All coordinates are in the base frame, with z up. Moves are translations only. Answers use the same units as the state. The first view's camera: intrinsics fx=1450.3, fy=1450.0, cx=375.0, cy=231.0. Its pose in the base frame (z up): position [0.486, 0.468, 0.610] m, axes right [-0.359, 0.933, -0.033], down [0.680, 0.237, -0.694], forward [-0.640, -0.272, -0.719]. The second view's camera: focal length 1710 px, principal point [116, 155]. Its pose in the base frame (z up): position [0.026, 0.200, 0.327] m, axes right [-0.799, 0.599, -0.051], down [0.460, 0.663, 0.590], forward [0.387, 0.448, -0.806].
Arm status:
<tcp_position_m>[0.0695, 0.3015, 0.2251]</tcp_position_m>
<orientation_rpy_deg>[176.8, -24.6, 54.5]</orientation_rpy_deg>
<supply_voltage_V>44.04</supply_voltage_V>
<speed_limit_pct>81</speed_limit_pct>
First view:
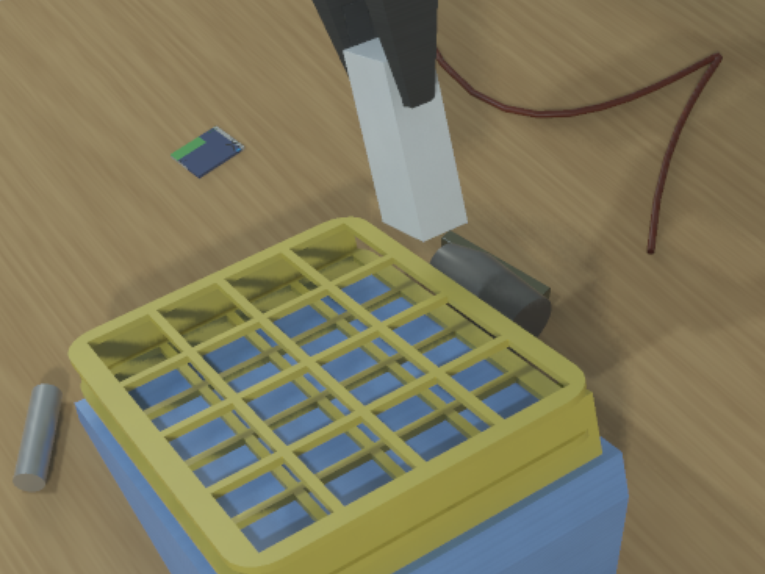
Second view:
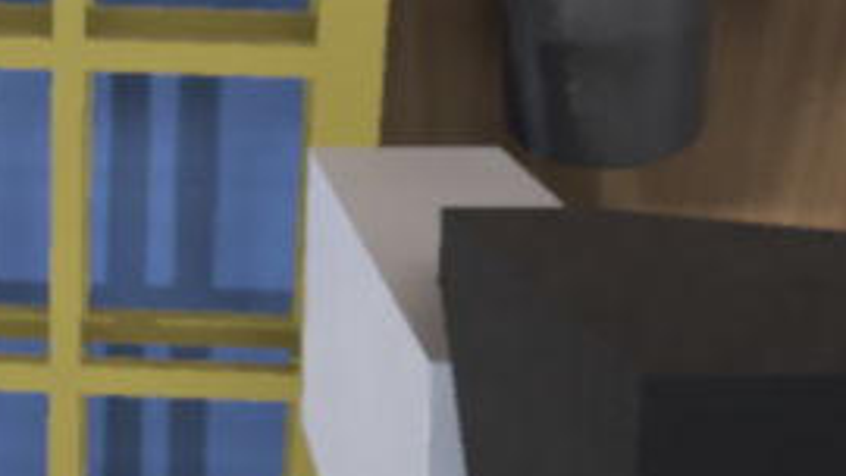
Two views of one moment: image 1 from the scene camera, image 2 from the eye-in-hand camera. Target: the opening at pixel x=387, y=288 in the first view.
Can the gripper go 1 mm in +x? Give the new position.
[0.0705, 0.3015, 0.2251]
